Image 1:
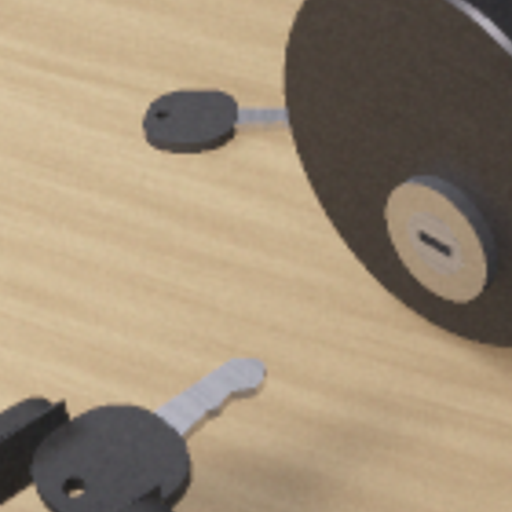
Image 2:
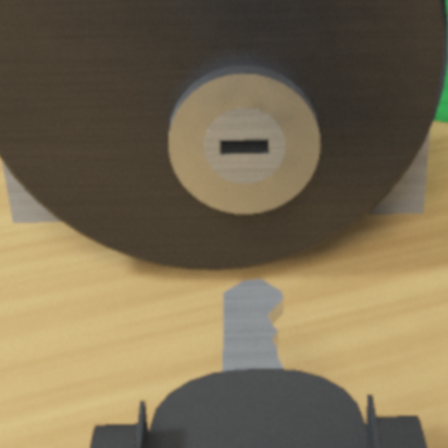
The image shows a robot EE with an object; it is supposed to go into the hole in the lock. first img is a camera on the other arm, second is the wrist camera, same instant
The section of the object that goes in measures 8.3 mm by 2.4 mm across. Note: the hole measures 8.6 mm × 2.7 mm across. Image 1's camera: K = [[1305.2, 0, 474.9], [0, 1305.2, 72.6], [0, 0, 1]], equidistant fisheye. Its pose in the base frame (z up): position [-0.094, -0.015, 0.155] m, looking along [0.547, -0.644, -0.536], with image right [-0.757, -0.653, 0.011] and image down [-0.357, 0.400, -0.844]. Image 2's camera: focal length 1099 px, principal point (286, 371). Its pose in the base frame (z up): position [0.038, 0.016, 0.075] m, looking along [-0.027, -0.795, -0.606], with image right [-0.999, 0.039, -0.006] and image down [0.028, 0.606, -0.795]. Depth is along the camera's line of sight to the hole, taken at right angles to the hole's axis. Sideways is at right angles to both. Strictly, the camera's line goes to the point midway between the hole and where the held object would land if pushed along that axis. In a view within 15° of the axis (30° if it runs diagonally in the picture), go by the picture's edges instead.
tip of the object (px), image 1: (261, 365)
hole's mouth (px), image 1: (434, 243)
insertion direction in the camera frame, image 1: [0.65, -0.40, 0.64]
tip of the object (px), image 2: (253, 287)
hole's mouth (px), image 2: (244, 146)
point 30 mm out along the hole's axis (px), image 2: (246, 234)
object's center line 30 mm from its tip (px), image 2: (257, 425)
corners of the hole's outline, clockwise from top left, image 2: (219, 140), (269, 138), (269, 153), (220, 154)
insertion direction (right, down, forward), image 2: [-0.04, -0.61, 0.79]
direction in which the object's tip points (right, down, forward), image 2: [-0.04, -0.61, 0.79]
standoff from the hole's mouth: 46.5 mm
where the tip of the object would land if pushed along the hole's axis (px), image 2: (249, 141)
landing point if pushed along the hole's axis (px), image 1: (438, 241)
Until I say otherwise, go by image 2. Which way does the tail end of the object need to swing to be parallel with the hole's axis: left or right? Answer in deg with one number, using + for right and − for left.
0
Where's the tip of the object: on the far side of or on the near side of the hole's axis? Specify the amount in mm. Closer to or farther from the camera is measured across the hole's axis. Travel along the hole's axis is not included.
near side, 1.0 mm
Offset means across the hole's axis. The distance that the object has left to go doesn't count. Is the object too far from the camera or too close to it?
Too close to the camera, by 1.0 mm.
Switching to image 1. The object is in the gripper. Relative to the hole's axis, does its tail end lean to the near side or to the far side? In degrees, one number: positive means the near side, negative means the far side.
0
